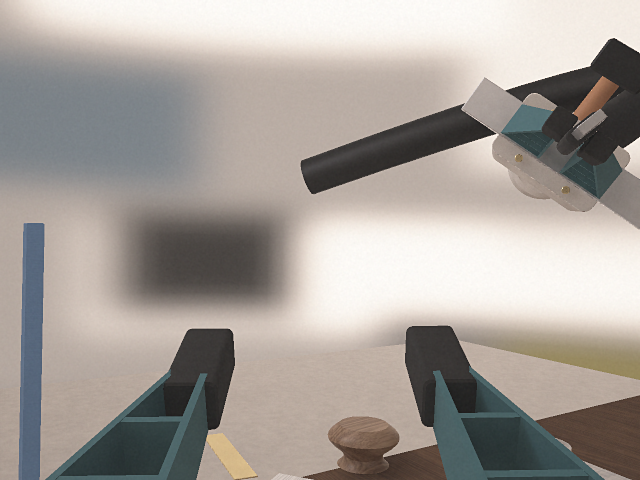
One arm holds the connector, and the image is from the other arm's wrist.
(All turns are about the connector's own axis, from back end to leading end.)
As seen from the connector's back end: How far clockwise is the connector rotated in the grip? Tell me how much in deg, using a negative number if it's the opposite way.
-14.3
